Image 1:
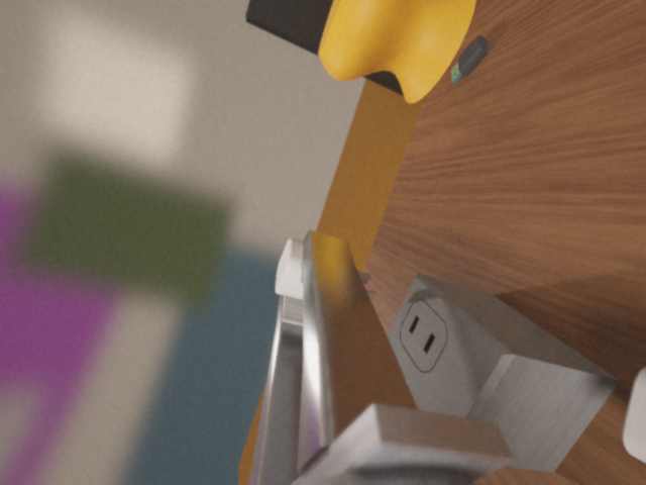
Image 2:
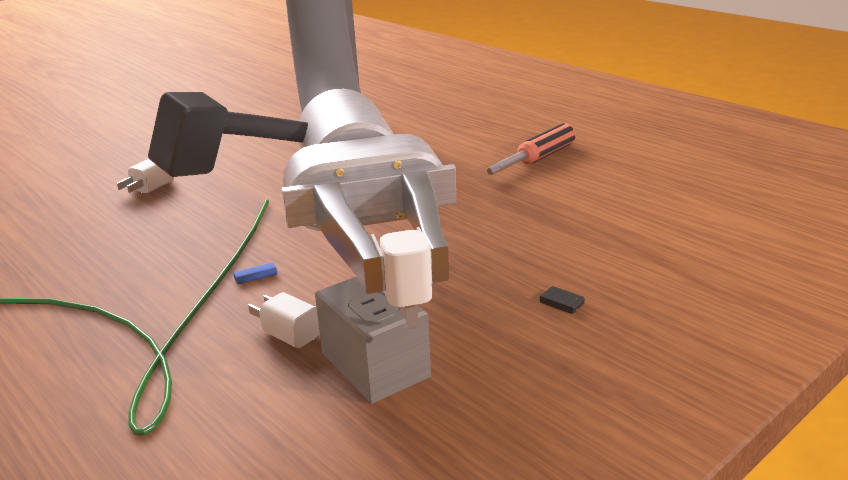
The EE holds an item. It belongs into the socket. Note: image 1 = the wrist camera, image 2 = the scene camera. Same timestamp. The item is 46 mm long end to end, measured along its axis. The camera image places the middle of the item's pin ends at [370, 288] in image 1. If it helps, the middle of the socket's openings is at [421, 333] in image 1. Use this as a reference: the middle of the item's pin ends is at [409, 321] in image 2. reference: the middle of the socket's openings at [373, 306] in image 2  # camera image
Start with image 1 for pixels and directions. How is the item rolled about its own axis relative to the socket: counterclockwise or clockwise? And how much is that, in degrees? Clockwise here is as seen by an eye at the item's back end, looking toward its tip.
20° clockwise

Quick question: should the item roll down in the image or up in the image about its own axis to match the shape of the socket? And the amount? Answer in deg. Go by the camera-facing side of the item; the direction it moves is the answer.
20° up

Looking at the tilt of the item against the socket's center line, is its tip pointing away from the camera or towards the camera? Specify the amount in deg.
0°

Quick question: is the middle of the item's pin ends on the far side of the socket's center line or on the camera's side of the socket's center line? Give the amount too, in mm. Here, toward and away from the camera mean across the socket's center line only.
33.6 mm to the far side

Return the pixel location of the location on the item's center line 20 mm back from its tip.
[334, 278]

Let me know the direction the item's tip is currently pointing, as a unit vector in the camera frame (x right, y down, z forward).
[0.93, 0.27, 0.25]

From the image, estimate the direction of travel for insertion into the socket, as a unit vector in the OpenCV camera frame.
[0.93, 0.28, 0.25]

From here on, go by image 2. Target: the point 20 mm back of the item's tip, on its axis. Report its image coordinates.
[407, 287]

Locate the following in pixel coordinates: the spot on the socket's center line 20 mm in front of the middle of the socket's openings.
[370, 275]

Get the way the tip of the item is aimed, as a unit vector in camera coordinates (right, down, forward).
[0.04, 0.88, 0.47]

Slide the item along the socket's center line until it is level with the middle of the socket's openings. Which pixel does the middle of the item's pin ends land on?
[410, 336]

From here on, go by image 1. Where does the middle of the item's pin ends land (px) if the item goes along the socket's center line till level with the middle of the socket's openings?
[387, 292]

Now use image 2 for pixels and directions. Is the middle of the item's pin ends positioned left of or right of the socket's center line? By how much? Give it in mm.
18.3 mm right
